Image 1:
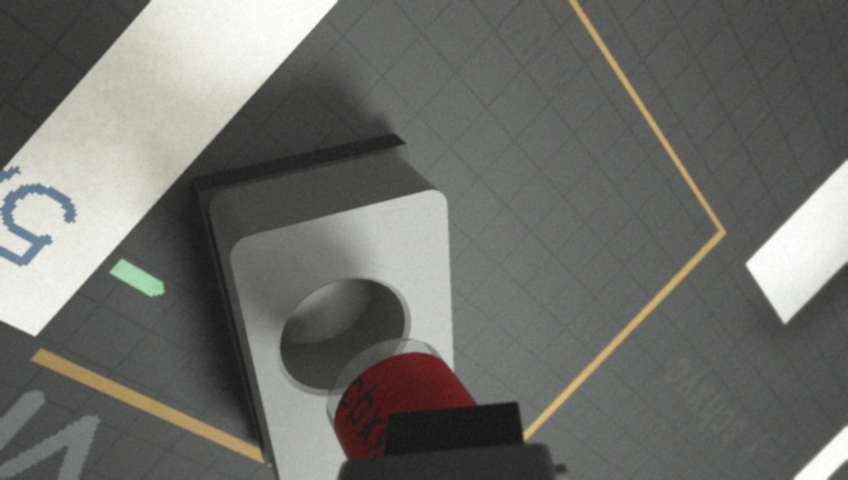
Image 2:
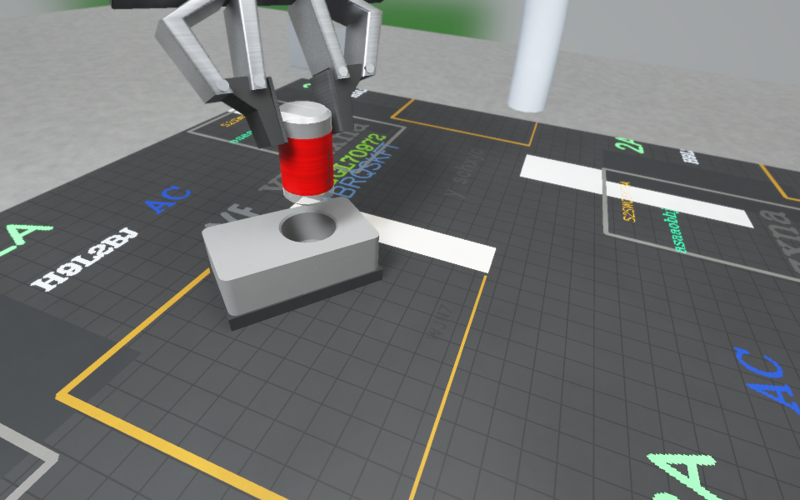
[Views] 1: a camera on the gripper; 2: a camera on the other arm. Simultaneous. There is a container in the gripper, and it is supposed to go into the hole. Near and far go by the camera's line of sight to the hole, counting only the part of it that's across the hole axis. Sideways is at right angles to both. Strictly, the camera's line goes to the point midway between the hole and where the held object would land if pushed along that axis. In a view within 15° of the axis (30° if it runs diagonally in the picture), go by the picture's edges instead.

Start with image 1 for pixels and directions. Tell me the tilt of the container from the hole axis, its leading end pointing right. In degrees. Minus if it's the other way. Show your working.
Leading end at (384, 386)
10 mm back along its center line: (402, 416)
If it were straight, that would be at (402, 416)
The difference has a component of 0.0 px right
At about 5.02 px/mm, that's 0.0 / 5.02 = 0.0 mm
Its back end leans asin(0.0 / 10) = 0° that way
Answer: 0
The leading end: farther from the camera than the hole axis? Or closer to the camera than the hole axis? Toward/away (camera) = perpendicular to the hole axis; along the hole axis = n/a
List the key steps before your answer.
Image 1: leading end at (384, 386), hole at (346, 338)
Image 2: leading end at (309, 194), hole at (308, 225)
Let g be the gap along the axis, d the offset away from image 1's camera, and s the offset to the right in image 1
s ≈ 1.7 mm
In image 1 it looks 12.8 mm out along the axis: 0.65 g + 0.76 d - 0.01 s = 12.8
In image 2 it looks 16.7 mm out along the axis: 0.83 g - 0.34 d - 0.45 s = 16.7
Solving: g = 20.7 mm, d = -0.8 mm
Answer: Closer
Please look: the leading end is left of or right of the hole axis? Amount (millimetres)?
1.7 mm right
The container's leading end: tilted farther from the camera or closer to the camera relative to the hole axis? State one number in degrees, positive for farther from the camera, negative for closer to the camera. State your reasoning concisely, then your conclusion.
If it were straight, the container would be seen about 45° from end-on
It's seen about 45° from end-on
Its back end leans 45 - 45 = 0°
Answer: 0
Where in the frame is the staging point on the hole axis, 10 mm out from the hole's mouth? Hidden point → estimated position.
(360, 363)
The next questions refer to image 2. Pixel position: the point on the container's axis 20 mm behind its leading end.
(306, 160)
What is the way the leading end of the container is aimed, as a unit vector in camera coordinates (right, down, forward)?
[-0.07, 0.79, 0.61]
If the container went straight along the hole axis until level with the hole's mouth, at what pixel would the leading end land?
(311, 225)
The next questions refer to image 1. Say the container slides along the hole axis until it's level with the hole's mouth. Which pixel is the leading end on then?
(351, 332)
